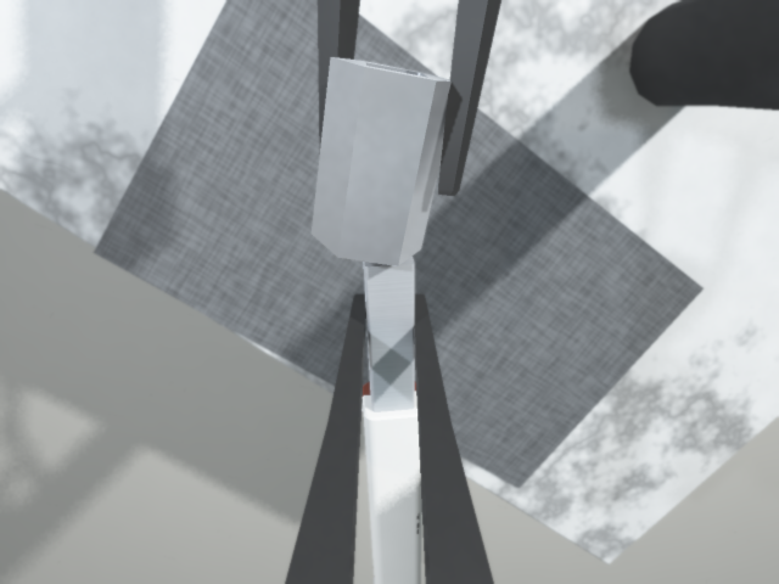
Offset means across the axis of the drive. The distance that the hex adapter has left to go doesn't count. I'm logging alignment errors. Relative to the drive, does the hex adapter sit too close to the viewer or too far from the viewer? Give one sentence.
It sits too close to the viewer.

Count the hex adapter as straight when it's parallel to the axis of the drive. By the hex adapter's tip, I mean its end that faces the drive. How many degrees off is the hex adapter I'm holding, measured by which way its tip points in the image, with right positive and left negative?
-12°

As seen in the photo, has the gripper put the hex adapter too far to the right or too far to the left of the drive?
It has put it too far to the left.

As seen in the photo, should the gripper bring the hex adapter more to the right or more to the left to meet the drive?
It should bring it more to the right.

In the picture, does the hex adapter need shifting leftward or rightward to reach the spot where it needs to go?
It needs shifting rightward.
